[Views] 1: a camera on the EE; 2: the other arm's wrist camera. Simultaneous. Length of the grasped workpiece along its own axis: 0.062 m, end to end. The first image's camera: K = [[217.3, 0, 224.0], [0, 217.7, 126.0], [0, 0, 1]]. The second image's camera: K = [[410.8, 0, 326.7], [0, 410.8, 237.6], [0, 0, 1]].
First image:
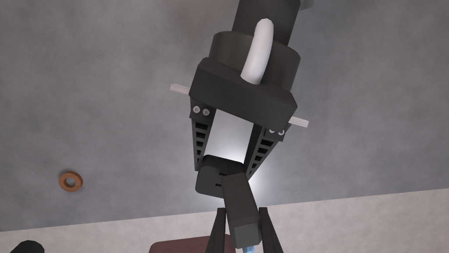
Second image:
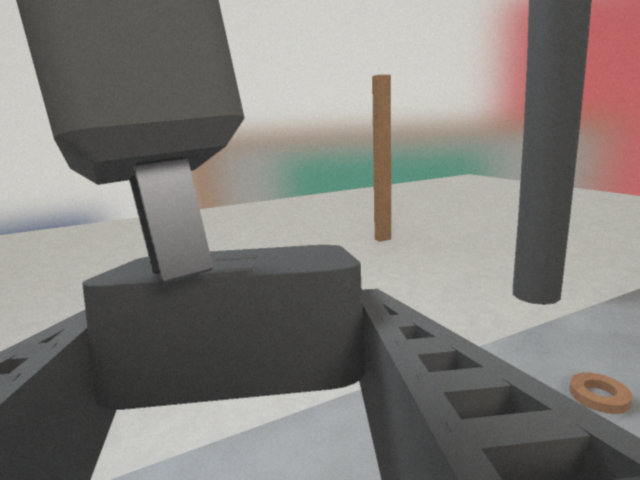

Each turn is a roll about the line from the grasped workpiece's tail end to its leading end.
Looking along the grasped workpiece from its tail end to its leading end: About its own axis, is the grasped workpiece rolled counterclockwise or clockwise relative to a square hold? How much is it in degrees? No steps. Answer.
3 deg counterclockwise
